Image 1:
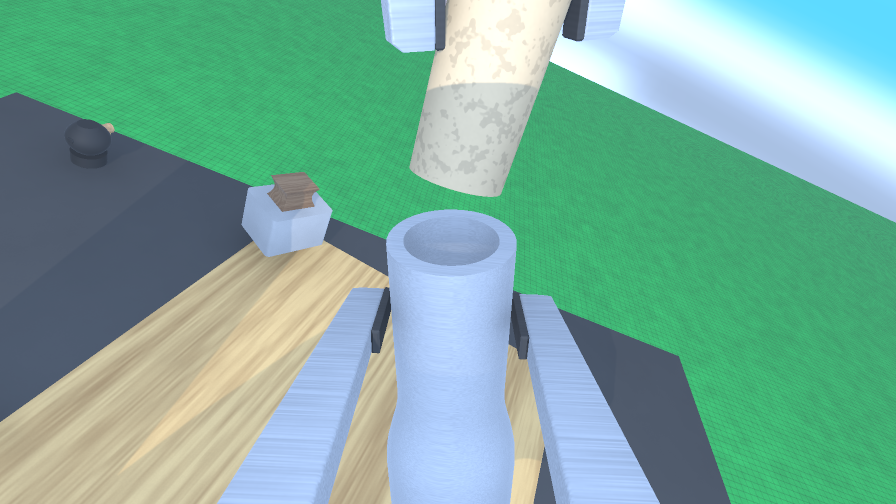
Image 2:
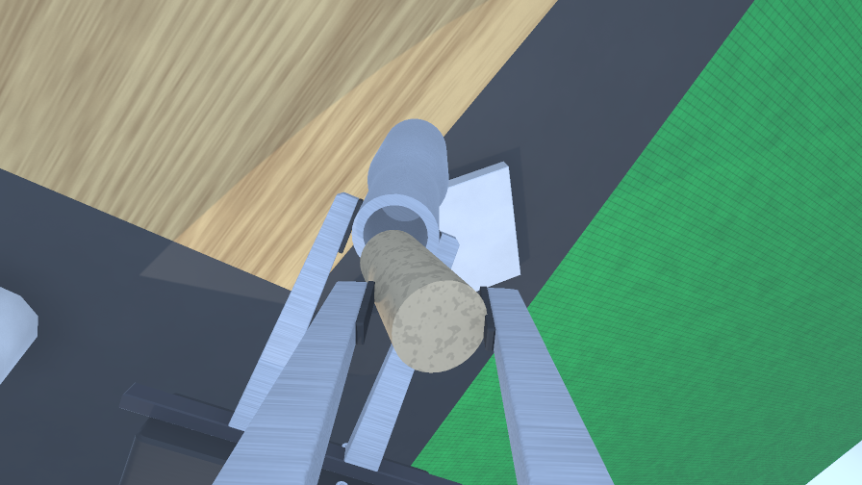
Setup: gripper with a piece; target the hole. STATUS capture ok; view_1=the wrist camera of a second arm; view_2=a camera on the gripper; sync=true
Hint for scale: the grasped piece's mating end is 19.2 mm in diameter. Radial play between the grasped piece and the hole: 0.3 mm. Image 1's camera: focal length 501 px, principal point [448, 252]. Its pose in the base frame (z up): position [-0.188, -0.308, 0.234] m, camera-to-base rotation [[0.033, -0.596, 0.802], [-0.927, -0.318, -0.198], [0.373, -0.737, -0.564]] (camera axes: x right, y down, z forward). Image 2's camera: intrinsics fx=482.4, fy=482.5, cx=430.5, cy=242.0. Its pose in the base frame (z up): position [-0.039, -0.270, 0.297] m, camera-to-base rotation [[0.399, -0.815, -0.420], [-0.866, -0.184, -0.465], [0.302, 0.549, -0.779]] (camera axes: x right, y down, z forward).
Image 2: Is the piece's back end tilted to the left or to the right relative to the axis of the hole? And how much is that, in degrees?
Right, 17 deg
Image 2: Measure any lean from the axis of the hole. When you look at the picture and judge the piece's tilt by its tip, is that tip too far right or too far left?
The tip is too far left.
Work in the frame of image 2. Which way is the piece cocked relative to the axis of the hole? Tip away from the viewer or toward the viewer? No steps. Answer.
Away
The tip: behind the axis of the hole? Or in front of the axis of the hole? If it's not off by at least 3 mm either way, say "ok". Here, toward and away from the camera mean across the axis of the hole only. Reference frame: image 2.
ok
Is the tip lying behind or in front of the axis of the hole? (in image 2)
Behind
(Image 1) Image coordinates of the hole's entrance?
[451, 239]
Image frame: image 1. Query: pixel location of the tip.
[455, 179]
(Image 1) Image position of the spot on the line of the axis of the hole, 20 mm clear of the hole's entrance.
[451, 145]
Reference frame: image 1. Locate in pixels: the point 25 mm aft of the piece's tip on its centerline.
[496, 40]
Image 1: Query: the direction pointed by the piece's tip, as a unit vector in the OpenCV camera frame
[-0.27, 0.90, 0.34]
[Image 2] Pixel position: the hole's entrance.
[395, 236]
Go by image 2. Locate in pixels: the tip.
[391, 260]
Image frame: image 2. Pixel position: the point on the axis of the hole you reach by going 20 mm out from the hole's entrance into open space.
[389, 263]
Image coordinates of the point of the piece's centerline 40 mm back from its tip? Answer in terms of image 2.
[438, 323]
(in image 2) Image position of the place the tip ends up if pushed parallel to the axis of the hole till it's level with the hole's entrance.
[395, 241]
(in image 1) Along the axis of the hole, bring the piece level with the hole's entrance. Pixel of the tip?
[455, 243]
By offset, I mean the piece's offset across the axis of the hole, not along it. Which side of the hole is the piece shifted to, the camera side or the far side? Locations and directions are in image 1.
The camera side, 1.7 mm.
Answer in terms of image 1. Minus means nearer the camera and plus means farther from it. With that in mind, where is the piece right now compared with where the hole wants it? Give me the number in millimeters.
-1.7 mm
